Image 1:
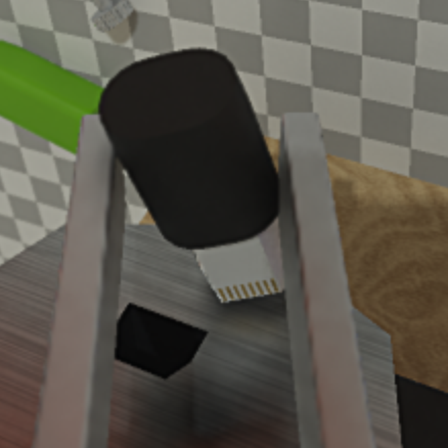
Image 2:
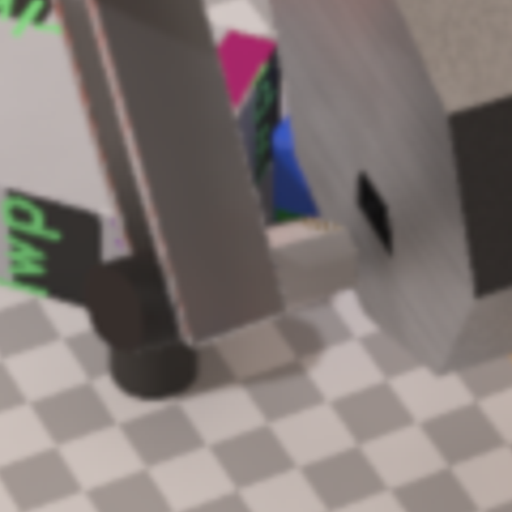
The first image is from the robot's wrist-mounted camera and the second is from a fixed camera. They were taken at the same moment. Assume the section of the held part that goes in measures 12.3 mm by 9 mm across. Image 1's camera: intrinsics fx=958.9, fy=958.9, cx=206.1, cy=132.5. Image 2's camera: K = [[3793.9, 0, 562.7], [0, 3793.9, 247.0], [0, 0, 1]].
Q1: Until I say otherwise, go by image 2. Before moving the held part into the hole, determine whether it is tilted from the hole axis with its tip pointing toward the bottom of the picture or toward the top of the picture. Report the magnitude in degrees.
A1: Down, 2 deg

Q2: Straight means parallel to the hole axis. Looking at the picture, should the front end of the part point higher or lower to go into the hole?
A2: higher

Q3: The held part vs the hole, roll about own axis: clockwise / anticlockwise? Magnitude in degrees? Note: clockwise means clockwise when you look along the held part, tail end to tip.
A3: Anticlockwise, 26 deg

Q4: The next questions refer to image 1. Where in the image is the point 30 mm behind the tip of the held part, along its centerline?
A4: (189, 142)

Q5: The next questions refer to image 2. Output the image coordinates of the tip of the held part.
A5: (334, 250)

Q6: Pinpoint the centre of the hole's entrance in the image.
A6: (374, 209)

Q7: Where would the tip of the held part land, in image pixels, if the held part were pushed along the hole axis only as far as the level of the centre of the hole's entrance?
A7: (350, 245)

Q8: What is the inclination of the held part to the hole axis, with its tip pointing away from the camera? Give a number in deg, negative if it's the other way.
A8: 15

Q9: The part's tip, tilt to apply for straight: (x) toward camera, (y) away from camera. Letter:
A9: x

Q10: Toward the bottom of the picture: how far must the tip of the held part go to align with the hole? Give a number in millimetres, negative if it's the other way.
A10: -4.1

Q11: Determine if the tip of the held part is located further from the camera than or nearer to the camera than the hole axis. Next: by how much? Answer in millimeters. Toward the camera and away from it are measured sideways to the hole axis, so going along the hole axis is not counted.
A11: Further, 16.4 mm

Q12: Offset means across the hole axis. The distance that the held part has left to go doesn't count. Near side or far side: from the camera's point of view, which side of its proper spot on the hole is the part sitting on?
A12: Far side

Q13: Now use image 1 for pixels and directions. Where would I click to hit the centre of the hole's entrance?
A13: (152, 341)

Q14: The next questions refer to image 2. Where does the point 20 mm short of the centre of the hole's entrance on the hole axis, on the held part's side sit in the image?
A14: (249, 247)

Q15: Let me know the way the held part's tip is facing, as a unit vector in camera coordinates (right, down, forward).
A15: [0.79, -0.21, 0.58]

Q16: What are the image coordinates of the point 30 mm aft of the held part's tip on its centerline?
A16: (166, 294)

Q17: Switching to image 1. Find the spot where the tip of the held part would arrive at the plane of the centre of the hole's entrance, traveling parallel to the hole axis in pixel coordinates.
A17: (250, 283)

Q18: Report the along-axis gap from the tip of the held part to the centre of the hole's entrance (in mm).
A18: 2.8 mm

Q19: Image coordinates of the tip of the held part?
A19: (250, 270)

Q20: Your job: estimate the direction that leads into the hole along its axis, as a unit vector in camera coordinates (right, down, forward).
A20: [0.05, 0.74, 0.67]

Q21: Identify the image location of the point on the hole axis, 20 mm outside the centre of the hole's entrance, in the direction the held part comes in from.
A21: (138, 246)
